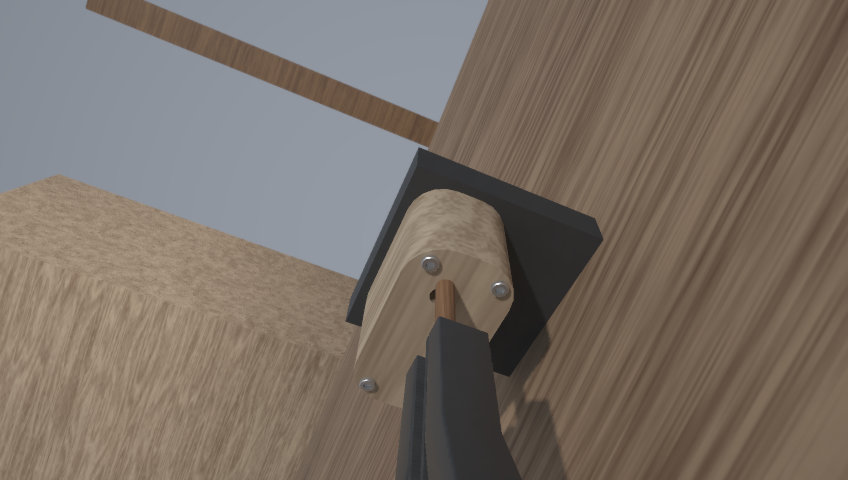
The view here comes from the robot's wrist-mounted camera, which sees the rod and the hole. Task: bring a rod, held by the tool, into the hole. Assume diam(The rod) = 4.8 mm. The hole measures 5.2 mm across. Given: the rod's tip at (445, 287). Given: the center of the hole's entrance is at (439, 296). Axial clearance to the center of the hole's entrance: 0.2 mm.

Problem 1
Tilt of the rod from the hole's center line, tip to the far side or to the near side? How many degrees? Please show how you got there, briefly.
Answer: Tip at (445, 287)
10 mm back along its center line: (445, 312)
If it were straight, that would be at (445, 312)
The difference has a component of 0.0 px to the near side
At about 3.33 px/mm, that's 0.0 / 3.33 = 0.0 mm
Its back end leans asin(0.0 / 10) = 0° that way
Answer: 0°
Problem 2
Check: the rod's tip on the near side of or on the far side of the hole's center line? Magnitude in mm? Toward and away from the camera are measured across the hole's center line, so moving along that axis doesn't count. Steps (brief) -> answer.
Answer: Tip at (445, 287), hole at (439, 296)
Gap along the axis ≈ 0.2 mm
Pushed straight in, it lands at (445, 286)
Its miss has a component of 10.0 px to the near side
Scale that way ≈ 3.2 px/mm
Offset = 10.0 / 3.2 = 3.1 mm
Answer: 3.1 mm to the near side
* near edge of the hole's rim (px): (439, 288)
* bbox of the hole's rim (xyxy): [429, 288, 450, 304]
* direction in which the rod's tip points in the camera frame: [0.03, -0.53, 0.85]
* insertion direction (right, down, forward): [0.02, -0.53, 0.85]
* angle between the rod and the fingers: 0°
